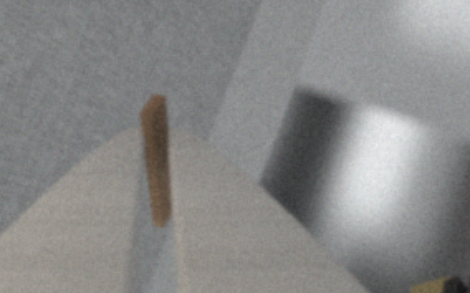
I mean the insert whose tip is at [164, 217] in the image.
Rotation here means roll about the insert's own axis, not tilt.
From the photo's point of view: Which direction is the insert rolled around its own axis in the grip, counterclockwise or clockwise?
Clockwise
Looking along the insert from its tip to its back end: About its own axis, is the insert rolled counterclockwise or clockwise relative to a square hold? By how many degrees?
Counterclockwise, 27°
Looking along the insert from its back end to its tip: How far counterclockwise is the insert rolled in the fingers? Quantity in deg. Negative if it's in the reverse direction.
-27
